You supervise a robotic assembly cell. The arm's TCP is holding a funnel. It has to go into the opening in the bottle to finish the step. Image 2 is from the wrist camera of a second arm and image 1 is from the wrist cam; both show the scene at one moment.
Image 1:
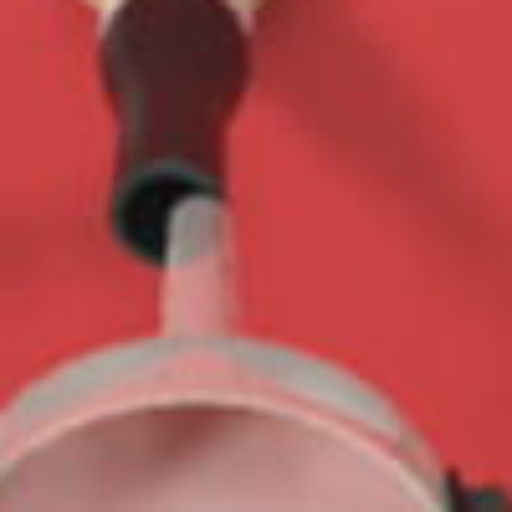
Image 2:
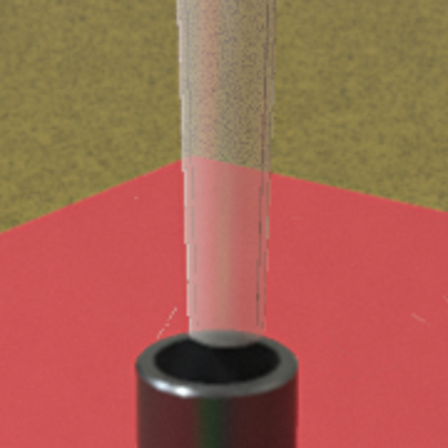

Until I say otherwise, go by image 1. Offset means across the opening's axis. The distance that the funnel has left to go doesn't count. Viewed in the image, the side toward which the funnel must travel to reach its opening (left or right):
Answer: Left

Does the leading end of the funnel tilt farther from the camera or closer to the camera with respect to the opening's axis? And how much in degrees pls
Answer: 0°
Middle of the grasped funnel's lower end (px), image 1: [201, 221]
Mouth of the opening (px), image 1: [168, 217]
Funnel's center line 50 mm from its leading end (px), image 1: [200, 427]
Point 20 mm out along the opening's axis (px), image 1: [165, 289]
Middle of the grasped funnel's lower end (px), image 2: [226, 331]
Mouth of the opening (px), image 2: [216, 359]
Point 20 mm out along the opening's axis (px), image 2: [216, 180]
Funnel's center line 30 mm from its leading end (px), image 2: [227, 61]
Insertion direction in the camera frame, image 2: [0.01, 0.92, 0.39]
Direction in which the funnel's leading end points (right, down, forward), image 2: [0.01, 0.92, 0.39]
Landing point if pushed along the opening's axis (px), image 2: [226, 342]
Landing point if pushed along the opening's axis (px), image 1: [201, 217]
